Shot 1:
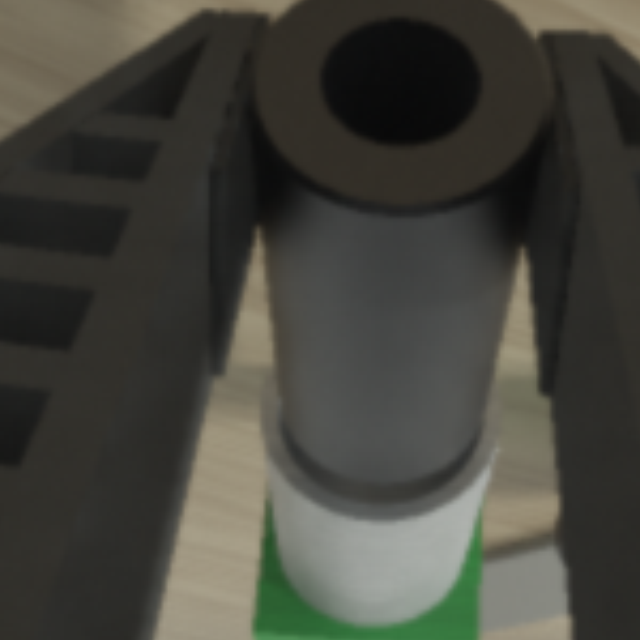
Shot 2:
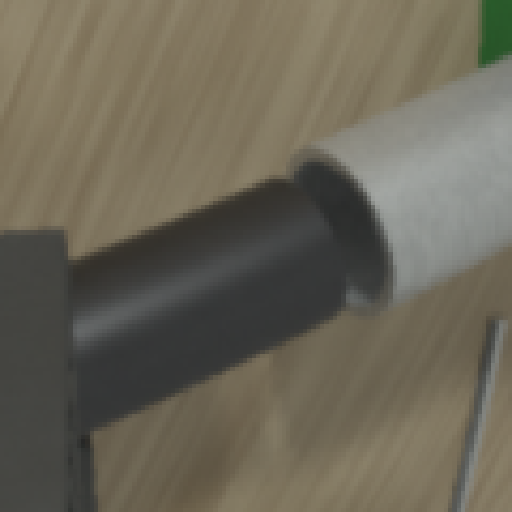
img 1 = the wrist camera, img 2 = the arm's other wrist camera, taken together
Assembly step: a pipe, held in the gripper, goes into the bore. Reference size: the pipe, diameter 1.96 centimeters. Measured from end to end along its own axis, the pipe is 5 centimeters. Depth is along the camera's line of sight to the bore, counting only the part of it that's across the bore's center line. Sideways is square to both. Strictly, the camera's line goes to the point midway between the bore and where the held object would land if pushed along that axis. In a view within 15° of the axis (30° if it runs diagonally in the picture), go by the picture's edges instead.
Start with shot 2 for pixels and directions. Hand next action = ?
It's lined up and straight, so push it straight in.

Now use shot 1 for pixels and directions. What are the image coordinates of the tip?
(383, 387)

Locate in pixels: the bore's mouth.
(381, 410)

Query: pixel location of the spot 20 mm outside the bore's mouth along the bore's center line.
(386, 324)

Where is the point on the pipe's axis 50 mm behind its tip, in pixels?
(400, 81)

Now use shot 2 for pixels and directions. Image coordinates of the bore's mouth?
(336, 233)

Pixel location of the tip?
(299, 249)

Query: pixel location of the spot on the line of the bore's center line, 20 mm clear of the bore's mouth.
(201, 295)

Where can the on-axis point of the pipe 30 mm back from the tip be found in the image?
(85, 344)

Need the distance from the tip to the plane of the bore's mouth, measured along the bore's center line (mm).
5.5 mm

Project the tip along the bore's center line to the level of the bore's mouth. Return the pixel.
(335, 233)

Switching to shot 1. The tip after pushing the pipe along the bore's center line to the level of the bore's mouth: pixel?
(381, 409)
